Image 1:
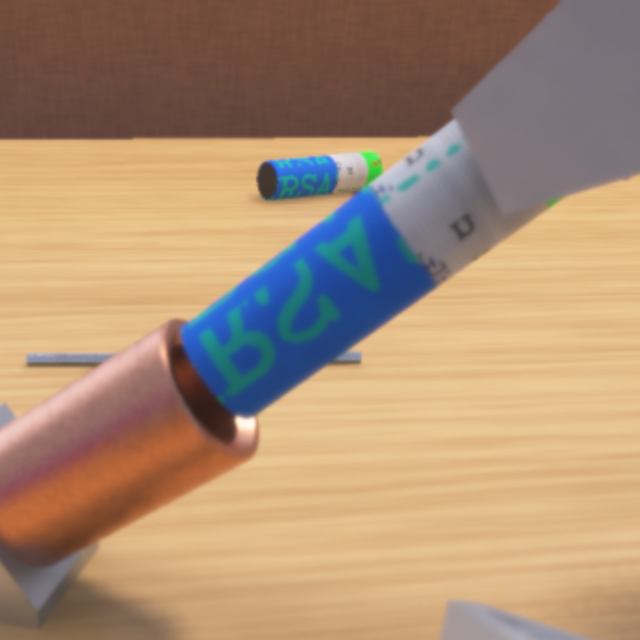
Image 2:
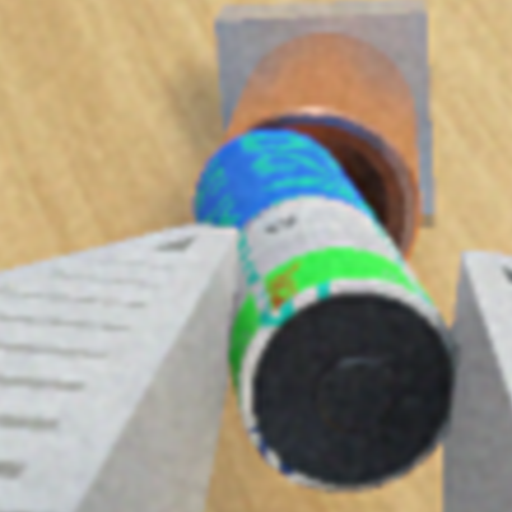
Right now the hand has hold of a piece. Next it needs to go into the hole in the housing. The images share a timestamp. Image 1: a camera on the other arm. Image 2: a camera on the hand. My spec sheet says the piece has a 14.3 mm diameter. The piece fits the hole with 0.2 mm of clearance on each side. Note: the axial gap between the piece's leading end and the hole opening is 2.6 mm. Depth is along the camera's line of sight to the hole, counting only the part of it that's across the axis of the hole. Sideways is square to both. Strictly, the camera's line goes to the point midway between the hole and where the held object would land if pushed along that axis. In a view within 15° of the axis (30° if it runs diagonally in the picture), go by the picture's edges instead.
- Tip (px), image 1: (213, 375)
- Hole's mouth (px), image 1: (214, 388)
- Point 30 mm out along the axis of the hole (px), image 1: (420, 267)
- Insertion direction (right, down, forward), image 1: [-0.78, 0.40, 0.47]
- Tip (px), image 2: (270, 203)
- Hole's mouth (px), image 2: (312, 213)
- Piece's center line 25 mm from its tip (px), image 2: (304, 278)
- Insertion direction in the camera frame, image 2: [-0.05, -0.30, 0.95]
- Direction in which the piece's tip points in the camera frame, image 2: [-0.23, -0.22, 0.95]
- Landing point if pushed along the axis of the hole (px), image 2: (272, 195)
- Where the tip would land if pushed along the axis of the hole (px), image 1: (197, 384)
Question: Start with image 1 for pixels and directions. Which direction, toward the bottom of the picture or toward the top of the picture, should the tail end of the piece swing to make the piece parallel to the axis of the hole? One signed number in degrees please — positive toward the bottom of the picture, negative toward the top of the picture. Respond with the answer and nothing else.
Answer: 6
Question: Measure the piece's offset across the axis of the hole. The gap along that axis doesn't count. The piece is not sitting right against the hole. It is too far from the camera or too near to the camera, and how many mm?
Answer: Too near to the camera, by 3.9 mm.
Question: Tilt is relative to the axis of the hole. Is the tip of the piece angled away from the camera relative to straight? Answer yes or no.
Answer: no
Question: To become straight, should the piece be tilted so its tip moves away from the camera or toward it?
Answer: It should be tilted so its tip moves away from the camera.
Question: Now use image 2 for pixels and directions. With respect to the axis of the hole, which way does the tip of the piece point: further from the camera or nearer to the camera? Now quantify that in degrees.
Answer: 6° further
